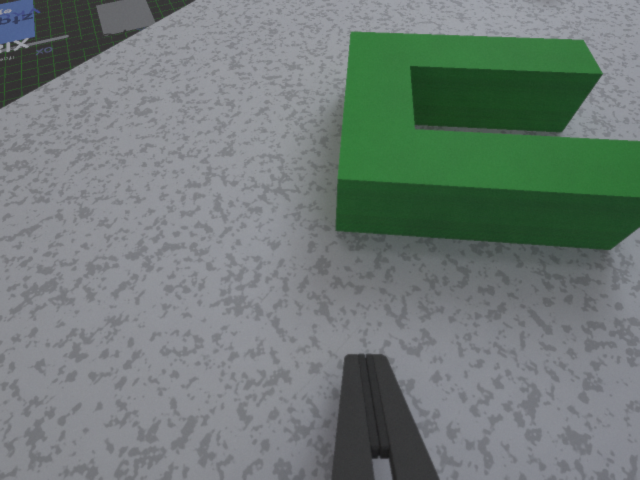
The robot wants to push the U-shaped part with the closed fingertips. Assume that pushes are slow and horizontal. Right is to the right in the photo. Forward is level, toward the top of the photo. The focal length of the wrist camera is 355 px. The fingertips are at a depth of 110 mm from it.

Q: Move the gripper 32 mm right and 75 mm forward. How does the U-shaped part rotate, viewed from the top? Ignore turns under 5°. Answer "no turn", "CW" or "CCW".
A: no turn
